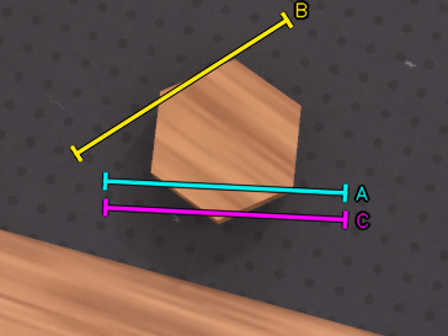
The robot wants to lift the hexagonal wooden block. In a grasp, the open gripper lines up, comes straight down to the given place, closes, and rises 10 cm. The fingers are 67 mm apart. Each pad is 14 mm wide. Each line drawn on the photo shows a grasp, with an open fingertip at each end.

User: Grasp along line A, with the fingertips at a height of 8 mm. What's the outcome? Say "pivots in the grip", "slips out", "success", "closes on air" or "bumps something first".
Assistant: success
